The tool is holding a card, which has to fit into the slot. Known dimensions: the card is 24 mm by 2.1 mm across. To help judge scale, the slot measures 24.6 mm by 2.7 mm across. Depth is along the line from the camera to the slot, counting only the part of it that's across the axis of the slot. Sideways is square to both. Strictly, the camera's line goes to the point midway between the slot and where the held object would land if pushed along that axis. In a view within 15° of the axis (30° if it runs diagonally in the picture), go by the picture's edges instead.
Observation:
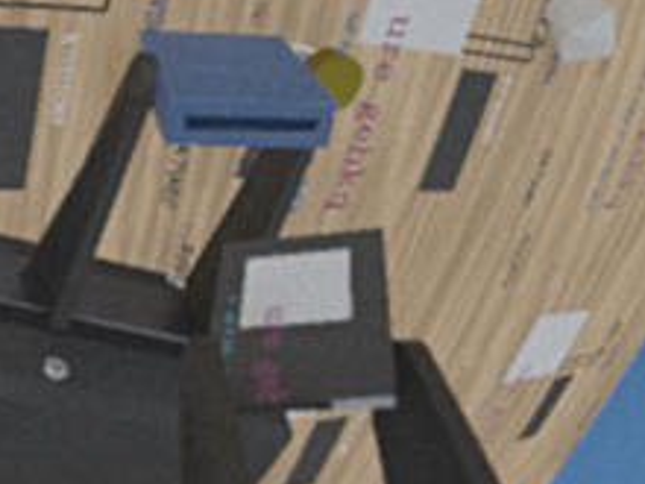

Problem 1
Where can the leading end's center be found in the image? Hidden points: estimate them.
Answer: (303, 240)
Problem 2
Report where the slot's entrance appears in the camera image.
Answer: (253, 124)
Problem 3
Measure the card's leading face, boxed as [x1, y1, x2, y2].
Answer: [223, 226, 384, 253]
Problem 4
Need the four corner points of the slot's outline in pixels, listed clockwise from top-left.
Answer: (186, 116), (319, 119), (316, 133), (184, 130)
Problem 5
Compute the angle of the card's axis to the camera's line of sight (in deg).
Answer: 38.6°
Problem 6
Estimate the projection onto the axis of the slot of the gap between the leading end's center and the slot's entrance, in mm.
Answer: 31 mm
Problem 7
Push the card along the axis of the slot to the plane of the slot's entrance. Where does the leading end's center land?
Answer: (251, 144)
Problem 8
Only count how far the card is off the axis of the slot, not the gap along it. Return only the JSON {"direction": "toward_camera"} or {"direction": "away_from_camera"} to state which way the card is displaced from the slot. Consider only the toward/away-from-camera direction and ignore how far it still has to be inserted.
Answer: {"direction": "away_from_camera"}
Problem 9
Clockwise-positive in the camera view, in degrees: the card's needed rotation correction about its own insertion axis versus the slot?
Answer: 19.8°
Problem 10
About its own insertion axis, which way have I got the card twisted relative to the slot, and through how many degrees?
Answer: Counterclockwise, through 19.8 degrees.
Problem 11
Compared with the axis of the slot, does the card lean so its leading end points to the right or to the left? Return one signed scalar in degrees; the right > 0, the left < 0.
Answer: 17.9
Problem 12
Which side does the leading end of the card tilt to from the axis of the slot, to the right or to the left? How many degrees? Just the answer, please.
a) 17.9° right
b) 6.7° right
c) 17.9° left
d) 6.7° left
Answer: a
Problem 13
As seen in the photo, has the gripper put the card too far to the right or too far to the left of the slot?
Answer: It has put it too far to the left.
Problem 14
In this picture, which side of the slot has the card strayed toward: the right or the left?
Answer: It has strayed toward the left.
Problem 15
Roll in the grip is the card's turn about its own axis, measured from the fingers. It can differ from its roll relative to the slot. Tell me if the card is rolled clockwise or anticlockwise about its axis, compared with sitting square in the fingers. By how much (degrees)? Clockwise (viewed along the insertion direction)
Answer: Anticlockwise, 20.5°
